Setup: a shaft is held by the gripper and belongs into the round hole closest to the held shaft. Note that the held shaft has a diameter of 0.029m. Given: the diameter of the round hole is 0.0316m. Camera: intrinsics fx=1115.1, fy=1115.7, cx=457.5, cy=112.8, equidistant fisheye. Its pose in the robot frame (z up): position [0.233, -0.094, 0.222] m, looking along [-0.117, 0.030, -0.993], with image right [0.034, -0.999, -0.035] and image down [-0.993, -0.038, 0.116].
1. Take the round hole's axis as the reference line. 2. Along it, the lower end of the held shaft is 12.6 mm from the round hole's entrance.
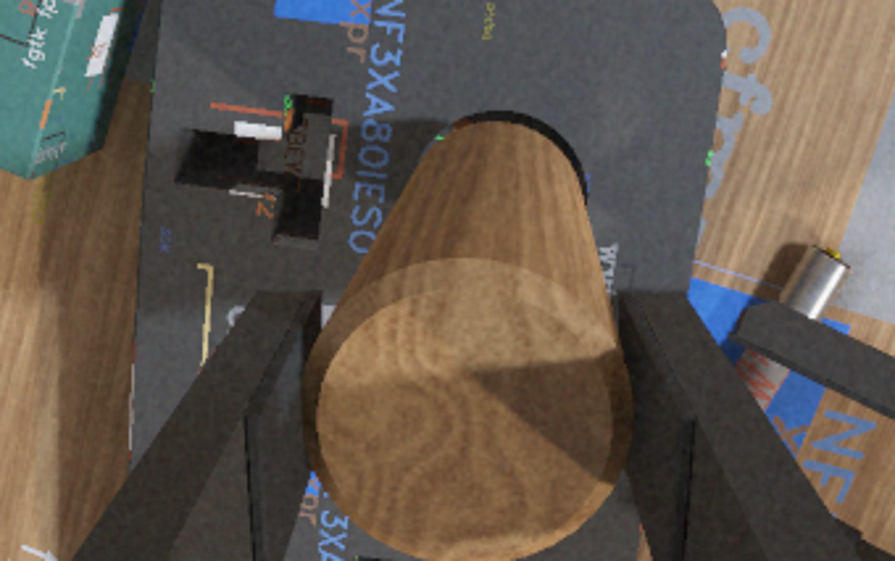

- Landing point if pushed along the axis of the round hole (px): (495, 192)
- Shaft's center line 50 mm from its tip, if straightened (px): (494, 287)
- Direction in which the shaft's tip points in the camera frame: [0.06, -0.12, 0.99]
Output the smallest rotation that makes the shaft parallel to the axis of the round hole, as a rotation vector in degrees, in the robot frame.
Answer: [1, 0, 0]
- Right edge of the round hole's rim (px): (587, 198)
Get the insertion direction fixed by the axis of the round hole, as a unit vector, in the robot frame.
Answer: [0.00, 0.00, -1.00]
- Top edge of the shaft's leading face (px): (495, 132)
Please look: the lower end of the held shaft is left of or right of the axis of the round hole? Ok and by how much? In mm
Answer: Left, 1 mm
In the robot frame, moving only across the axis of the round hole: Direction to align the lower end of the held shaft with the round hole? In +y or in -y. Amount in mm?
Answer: -y, 1 mm
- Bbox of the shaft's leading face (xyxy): [420, 132, 569, 278]
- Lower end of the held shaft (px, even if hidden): (494, 206)
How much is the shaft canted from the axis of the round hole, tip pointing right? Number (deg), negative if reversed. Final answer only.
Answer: 1.4
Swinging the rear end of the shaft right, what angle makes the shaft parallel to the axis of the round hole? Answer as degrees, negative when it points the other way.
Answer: 1.4
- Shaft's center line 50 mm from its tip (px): (483, 288)
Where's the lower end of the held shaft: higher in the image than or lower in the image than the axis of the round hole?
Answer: Higher
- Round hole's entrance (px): (498, 198)
